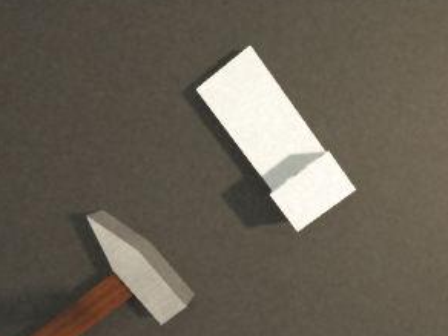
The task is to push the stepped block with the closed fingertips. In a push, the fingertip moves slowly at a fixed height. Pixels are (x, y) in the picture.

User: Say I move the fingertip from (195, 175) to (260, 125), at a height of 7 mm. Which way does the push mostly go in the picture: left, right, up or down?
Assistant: right

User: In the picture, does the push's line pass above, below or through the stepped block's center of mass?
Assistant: Above it

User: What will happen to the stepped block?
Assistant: It slides, and turns clockwise by about 30° (seen from above).
